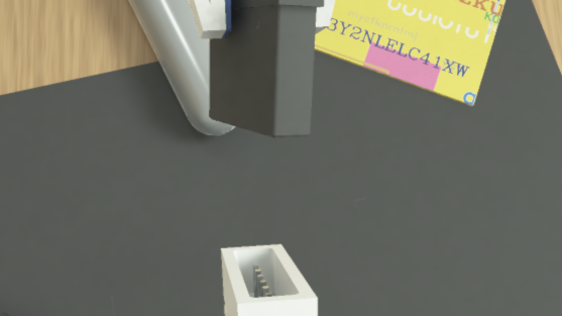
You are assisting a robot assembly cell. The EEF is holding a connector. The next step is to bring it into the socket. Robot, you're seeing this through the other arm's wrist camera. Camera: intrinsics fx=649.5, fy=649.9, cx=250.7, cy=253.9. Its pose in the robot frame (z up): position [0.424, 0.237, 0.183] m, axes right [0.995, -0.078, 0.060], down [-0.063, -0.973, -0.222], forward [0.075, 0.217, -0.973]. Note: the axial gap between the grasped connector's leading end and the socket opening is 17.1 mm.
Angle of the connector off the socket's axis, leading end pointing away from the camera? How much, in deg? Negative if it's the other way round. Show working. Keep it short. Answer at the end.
If it were straight, the connector would be seen about 86° from end-on
It's seen about 83° from end-on
Its back end leans 86 - 83 = 3° closer to the camera, so its leading end points farther from the camera
Final answer: +3
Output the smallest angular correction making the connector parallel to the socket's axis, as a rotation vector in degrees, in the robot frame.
[-3, -2, 3]
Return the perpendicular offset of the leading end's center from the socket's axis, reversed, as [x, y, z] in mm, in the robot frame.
[-0.4, -3.1, 6.0]
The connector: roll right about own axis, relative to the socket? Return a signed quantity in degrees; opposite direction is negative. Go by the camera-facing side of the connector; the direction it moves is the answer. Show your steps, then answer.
Across its leading end, its midline runs from (236,127) to (272,126)
Matched to the socket, that would run from (235,126) to (274,127)
So it's rolled about 18° right
Final answer: +18
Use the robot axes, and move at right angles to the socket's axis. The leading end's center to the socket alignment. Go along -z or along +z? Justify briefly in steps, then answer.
Move right ≈ 0.3 mm, along [1.00, -0.04, 0.08]
Move farther from the camera ≈ -6.7 mm, along [0.09, 0.46, -0.88]
z: 0.3 × 0.08 + -6.7 × -0.88 = 5.9 mm
Final answer: +z
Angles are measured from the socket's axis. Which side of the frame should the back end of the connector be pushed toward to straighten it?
Left
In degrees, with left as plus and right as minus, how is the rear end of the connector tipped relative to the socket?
-4°
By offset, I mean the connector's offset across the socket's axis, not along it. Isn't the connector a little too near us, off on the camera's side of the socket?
No
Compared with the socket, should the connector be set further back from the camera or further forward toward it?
Further forward
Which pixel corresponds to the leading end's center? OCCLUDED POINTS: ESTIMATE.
(254,127)
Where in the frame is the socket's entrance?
(262,269)
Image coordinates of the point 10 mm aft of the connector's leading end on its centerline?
(257,45)
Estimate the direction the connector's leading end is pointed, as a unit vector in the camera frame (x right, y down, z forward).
[-0.03, 0.95, 0.30]
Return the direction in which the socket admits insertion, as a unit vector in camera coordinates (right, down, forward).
[0.04, 0.96, 0.26]
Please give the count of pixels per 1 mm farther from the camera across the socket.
2.3
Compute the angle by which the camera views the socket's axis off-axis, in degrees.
74°
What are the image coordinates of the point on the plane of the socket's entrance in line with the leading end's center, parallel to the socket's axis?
(259,255)
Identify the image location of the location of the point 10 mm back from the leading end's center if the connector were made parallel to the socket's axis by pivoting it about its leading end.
(251,45)
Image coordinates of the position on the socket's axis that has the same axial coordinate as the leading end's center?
(257,131)
